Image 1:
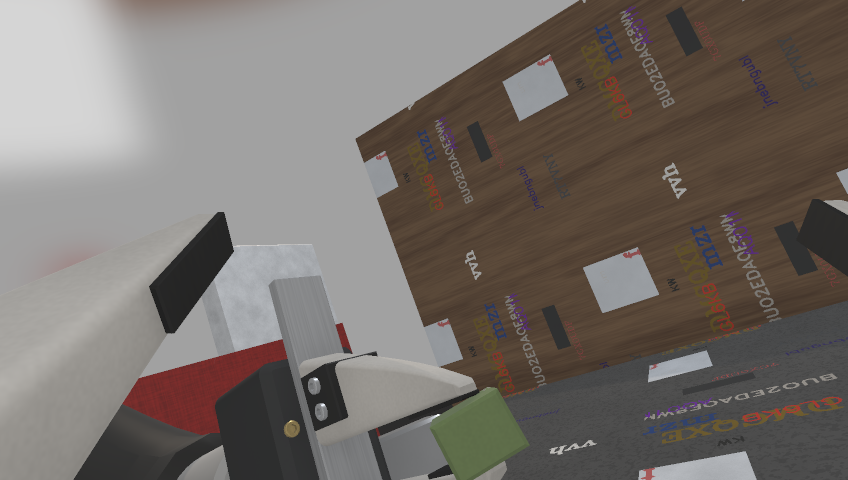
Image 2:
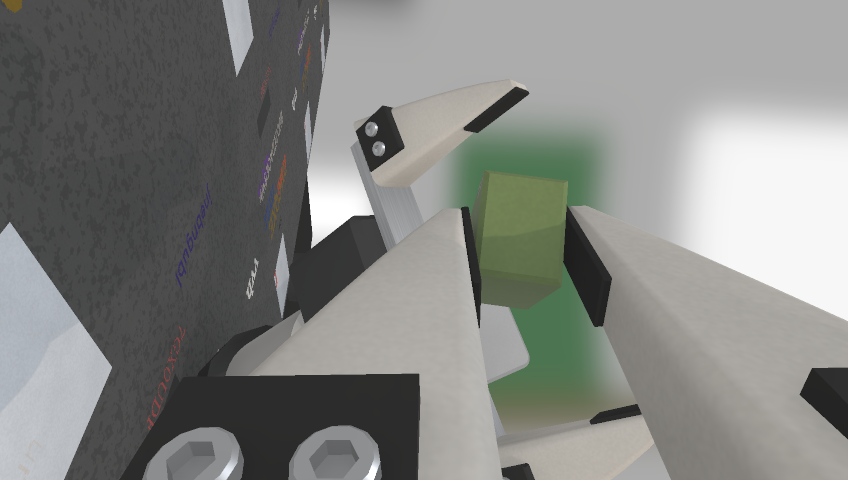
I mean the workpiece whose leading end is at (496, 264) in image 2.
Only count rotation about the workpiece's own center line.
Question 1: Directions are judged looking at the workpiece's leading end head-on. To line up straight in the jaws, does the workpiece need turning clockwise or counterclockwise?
Clockwise
